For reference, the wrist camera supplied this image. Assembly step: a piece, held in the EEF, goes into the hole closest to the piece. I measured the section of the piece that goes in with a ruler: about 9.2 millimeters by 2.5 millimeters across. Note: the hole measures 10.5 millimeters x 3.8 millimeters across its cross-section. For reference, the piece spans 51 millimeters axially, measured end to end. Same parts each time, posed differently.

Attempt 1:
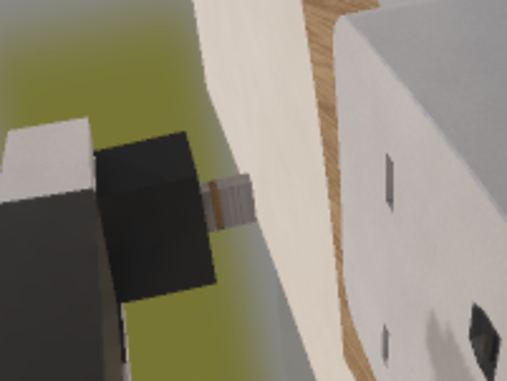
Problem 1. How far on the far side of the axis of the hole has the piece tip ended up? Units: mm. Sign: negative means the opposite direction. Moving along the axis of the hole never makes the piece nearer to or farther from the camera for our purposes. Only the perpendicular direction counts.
3.3
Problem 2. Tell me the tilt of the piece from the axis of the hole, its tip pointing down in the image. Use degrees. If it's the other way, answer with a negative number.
-2
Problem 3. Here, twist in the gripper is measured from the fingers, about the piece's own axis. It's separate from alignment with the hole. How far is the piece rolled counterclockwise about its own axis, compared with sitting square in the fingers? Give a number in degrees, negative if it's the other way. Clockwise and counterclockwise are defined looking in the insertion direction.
-13
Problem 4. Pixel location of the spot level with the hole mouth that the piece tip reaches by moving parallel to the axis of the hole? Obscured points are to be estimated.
x=381, y=169
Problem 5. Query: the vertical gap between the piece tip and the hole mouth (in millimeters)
23.2 mm

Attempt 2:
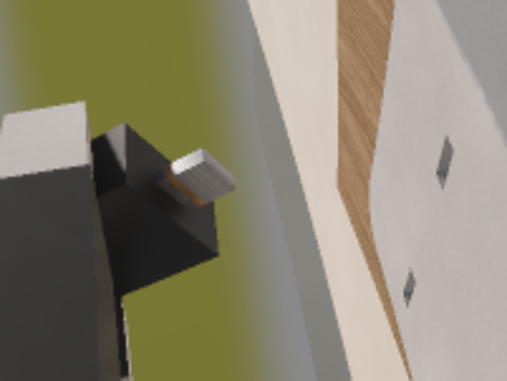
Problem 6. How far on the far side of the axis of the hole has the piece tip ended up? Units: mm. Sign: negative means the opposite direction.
-3.8
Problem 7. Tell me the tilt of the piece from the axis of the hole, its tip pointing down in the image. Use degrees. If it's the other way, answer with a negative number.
-16
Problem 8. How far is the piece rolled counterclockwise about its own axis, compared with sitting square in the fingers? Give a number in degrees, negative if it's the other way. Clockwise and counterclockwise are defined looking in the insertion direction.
-28
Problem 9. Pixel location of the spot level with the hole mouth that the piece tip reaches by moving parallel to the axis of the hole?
x=448, y=133
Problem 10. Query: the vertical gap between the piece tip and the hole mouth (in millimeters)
37.2 mm

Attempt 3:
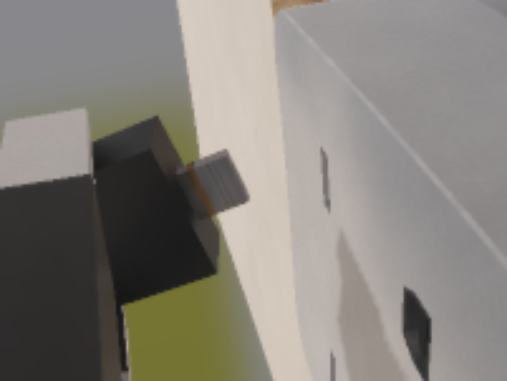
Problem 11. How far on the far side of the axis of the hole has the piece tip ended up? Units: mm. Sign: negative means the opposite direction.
5.5
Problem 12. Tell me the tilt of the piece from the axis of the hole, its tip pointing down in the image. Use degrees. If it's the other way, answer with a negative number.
-10
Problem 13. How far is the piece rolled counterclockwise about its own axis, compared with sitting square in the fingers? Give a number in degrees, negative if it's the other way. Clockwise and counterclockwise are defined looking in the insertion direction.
-2
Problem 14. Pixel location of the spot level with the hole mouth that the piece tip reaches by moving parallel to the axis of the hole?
x=314, y=160
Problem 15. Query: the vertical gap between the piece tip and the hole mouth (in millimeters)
12.7 mm
